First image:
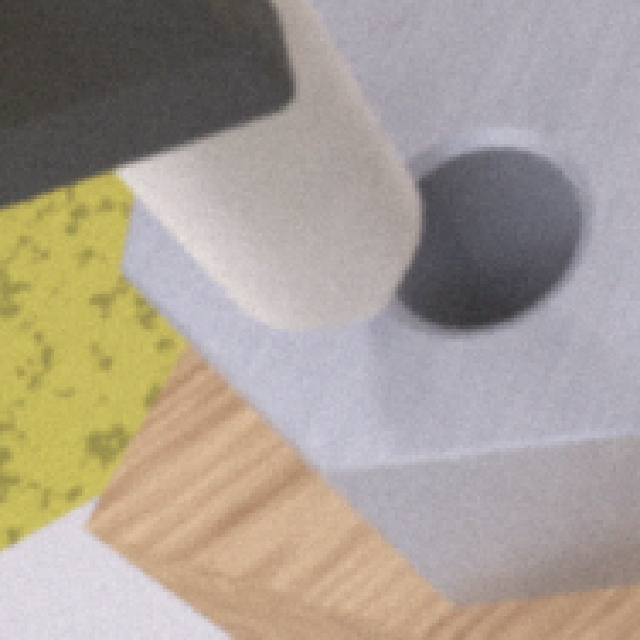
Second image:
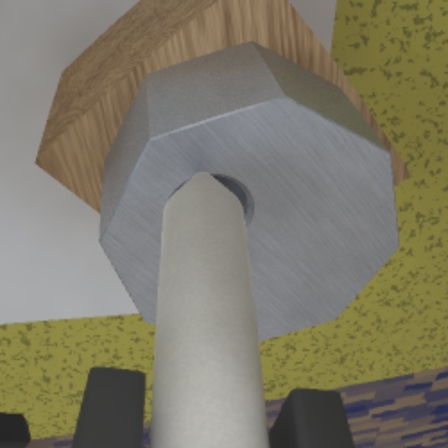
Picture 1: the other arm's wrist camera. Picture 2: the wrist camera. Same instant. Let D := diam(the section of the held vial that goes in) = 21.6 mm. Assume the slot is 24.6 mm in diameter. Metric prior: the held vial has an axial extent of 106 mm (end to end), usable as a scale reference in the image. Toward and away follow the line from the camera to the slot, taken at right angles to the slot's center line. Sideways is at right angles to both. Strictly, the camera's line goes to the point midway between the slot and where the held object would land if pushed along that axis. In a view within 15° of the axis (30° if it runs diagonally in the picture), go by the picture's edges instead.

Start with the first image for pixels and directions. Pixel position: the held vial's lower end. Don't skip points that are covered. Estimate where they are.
(367, 296)

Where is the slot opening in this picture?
(478, 227)

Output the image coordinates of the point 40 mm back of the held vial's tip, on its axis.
(260, 150)

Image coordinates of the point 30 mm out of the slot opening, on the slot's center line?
(408, 102)

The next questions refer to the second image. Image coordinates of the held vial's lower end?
(202, 179)

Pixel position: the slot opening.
(210, 212)

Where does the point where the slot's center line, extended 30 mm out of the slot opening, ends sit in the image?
(222, 273)

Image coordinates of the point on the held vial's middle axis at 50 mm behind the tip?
(205, 296)

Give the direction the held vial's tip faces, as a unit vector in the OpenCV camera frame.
[-0.02, -0.76, 0.65]

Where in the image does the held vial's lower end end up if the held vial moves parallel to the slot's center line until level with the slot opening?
(201, 172)

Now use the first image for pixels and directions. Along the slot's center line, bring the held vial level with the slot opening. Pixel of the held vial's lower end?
(377, 310)

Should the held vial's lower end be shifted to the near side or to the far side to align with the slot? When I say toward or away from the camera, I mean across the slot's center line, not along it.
far side

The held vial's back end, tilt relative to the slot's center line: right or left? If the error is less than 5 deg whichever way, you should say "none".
none

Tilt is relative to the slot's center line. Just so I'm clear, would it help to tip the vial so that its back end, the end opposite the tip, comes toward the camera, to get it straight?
No

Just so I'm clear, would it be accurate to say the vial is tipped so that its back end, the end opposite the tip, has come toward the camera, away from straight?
Yes
